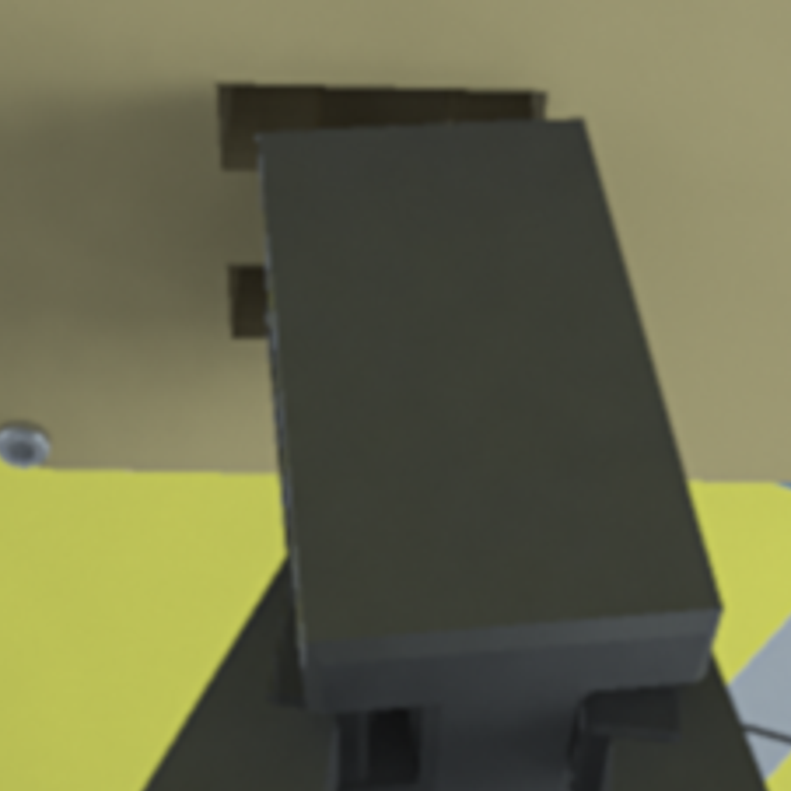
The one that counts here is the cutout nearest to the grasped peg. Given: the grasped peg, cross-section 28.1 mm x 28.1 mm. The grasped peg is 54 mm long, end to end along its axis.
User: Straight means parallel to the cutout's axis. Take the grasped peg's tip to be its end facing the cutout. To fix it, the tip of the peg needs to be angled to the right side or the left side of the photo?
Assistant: It needs to be angled to the right side.
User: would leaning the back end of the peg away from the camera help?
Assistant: no
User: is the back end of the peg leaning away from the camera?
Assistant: yes
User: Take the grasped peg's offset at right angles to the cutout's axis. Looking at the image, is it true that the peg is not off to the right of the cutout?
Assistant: No
